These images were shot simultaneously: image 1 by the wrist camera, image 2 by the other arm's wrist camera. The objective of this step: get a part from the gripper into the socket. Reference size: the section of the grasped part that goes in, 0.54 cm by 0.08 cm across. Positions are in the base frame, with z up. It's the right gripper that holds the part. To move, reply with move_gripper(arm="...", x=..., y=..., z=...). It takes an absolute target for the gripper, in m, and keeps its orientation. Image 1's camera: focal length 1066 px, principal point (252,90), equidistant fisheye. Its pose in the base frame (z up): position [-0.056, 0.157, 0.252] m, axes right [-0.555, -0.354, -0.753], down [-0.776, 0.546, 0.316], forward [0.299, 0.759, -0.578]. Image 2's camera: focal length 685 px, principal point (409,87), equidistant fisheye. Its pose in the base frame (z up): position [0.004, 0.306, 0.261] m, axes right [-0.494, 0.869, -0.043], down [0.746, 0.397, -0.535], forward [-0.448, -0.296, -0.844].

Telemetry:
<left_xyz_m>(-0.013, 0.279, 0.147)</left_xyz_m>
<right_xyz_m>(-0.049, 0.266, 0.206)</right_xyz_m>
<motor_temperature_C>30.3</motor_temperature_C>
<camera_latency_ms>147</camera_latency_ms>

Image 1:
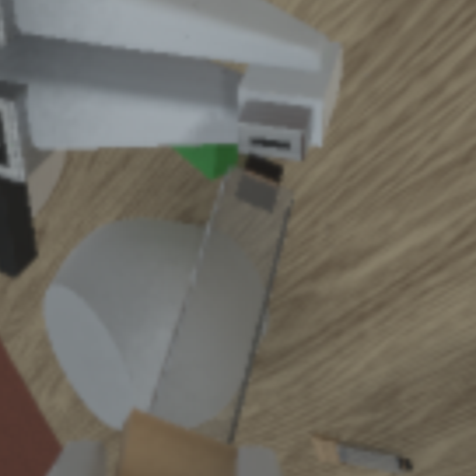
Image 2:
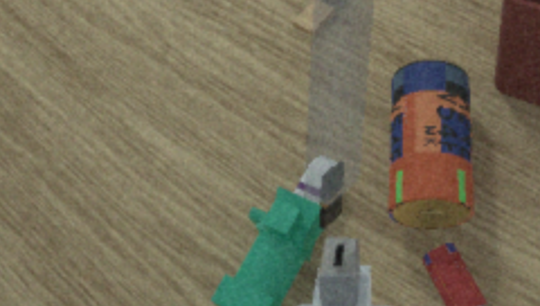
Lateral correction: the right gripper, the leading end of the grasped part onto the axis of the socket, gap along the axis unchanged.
move_gripper(arm="right", x=-0.049, y=0.267, z=0.206)
